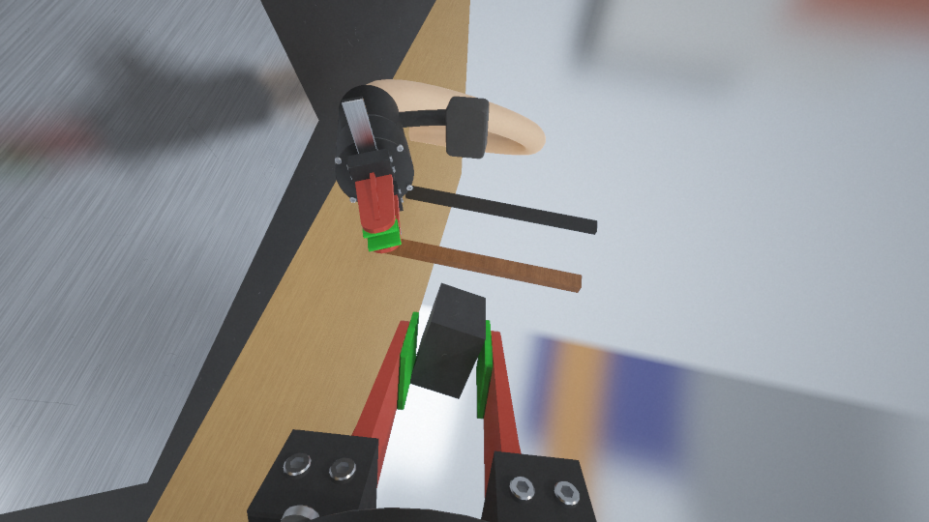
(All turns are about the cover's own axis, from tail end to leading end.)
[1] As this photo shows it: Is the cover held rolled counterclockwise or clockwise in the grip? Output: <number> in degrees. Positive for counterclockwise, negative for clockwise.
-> -12.8
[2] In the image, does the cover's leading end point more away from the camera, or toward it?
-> Away
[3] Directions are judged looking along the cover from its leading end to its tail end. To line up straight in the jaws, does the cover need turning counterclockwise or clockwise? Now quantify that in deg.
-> 12.8° clockwise
